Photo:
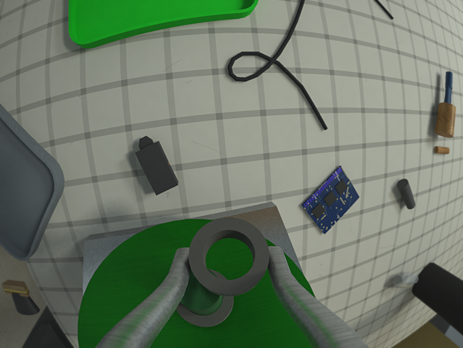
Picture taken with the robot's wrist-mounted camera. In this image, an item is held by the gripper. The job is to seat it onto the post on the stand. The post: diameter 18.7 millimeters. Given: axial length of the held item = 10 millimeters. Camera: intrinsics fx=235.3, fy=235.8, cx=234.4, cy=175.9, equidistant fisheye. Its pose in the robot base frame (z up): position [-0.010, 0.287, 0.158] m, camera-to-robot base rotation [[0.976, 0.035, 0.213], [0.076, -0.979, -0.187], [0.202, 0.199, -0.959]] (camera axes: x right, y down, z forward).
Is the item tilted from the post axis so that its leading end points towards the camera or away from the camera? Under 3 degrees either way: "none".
Away

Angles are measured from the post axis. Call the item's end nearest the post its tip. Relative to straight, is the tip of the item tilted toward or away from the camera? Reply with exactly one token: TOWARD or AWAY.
AWAY

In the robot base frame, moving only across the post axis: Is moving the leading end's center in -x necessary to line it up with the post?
Yes

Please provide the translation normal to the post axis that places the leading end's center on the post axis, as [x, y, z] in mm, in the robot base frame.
[-13.6, -7.7, 5.9]

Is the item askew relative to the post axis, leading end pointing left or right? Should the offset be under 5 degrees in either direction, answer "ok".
ok

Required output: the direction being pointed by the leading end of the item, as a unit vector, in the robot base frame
[0.19, -0.70, -0.69]

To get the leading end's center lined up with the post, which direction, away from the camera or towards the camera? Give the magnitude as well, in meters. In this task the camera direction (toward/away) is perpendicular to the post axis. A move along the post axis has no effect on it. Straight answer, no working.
Towards, 0.007 m

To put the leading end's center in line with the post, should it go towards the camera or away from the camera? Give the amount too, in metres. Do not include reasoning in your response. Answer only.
Towards, 0.007 m

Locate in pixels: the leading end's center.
(229, 260)

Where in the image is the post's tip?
(198, 288)

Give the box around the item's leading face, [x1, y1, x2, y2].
[192, 226, 265, 296]

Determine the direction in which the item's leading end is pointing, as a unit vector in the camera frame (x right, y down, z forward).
[-0.01, 0.56, 0.83]

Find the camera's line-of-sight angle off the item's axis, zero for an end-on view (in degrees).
13 degrees

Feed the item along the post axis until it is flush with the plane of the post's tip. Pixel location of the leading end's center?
(229, 264)

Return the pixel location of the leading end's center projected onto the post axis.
(196, 285)
